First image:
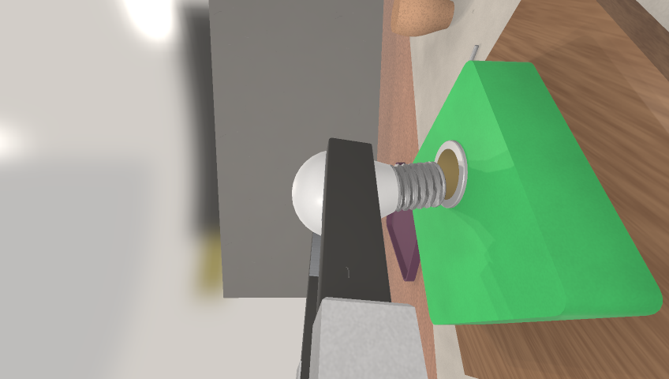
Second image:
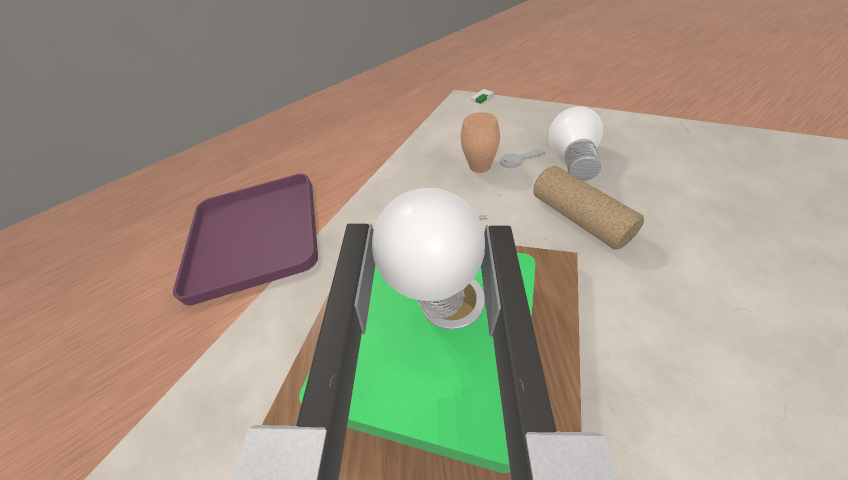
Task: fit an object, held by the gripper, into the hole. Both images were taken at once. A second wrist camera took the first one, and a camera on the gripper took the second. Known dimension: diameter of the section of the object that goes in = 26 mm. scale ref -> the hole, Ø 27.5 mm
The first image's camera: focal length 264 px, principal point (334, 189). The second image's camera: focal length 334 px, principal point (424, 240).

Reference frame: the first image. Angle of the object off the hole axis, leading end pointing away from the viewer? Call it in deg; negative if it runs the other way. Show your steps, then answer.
If it were straight, the object would be seen about 67° from end-on
It's seen about 62° from end-on
Its tail end leans 67 - 62 = 5° toward the viewer, so its leading end points away from the viewer
Answer: 5

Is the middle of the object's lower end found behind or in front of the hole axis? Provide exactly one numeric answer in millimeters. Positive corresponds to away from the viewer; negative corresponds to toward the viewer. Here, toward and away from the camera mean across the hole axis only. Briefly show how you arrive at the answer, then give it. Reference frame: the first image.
The first image: leading end at (434, 184), hole at (446, 174)
The second image: leading end at (441, 296), hole at (452, 298)
Let g be the gap along the axis, d the offset away from the first image's camera, and s the offset downward in the first image
s ≈ 5.4 mm
In the first image it looks 5.7 mm out along the axis: 0.91 g + 0.42 d - 0.01 s = 5.7
In the second image it looks -5.9 mm across the axis (right is positive): -0.65 d - 0.76 s = -5.9
Solving: g = 5.0 mm, d = 2.8 mm
Answer: 2.8

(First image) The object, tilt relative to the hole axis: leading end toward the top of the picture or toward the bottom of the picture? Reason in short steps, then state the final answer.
Leading end at (434, 184)
50 mm back along its center line: (345, 192)
If it were straight, that would be at (344, 182)
The difference has a component of 9.6 px toward the bottom of the picture
At about 1.87 px/mm, that's 9.6 / 1.87 = 5.1 mm
Its tail end leans asin(5.1 / 50) = 6° that way, so its leading end points toward the top of the picture
Answer: Up
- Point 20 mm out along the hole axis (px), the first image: (409, 173)
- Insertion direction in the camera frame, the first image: [1.00, 0.01, 0.04]
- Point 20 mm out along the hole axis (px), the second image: (449, 277)
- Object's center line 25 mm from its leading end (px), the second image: (436, 276)
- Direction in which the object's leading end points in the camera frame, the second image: [0.14, 0.54, 0.83]
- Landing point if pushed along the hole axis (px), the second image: (441, 301)
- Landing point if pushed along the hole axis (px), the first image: (443, 184)

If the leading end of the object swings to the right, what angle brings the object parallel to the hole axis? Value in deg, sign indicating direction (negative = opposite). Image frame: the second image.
-1

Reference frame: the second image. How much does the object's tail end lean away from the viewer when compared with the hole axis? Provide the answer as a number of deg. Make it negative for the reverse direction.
-8

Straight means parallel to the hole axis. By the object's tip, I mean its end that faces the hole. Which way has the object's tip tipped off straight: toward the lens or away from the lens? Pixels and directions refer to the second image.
Away from the lens, by 8°.

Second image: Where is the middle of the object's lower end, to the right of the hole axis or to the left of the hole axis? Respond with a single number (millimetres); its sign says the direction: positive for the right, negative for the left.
-5.9
